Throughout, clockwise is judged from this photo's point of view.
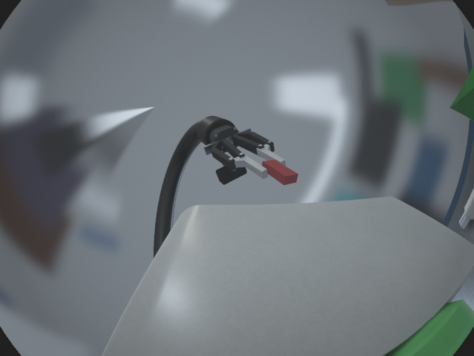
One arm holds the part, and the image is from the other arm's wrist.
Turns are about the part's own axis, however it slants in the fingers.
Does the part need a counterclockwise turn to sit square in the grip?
Yes
